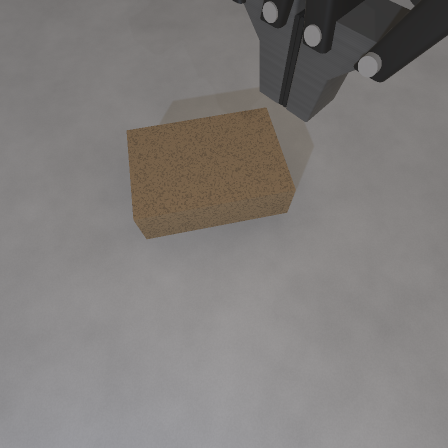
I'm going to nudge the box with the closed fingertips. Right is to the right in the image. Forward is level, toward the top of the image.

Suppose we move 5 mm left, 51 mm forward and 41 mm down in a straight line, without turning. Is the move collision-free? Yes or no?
Yes
